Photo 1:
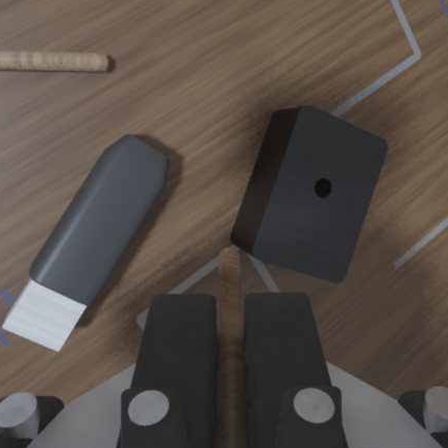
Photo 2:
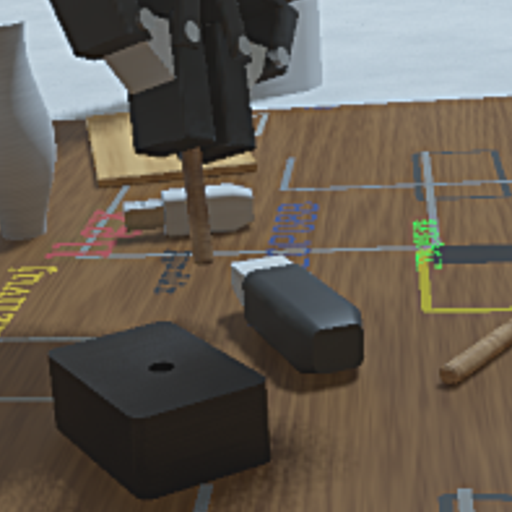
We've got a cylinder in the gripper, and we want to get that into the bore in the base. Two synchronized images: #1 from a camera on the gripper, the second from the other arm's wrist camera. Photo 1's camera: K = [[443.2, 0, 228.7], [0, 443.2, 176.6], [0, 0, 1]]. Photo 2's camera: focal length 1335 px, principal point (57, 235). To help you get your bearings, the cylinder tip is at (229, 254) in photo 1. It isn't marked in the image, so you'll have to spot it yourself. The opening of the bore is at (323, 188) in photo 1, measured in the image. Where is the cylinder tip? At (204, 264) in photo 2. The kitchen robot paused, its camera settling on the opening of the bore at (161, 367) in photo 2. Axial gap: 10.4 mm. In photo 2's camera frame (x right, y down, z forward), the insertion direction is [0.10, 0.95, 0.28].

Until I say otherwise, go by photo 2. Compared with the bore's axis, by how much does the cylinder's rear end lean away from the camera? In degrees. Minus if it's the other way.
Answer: 27

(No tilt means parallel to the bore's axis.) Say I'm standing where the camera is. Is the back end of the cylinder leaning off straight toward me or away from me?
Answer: Away

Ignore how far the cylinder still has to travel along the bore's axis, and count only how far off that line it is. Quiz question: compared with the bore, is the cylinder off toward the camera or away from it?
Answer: Away from it

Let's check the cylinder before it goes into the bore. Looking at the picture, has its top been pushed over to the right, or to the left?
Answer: Left
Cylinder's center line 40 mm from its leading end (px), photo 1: (231, 416)
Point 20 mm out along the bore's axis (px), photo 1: (371, 196)
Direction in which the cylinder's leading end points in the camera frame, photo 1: [-0.01, -0.40, 0.92]
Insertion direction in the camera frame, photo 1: [-0.34, -0.07, 0.94]
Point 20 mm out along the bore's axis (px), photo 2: (153, 271)
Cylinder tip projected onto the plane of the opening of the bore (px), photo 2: (207, 309)
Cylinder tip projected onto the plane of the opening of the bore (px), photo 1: (214, 244)
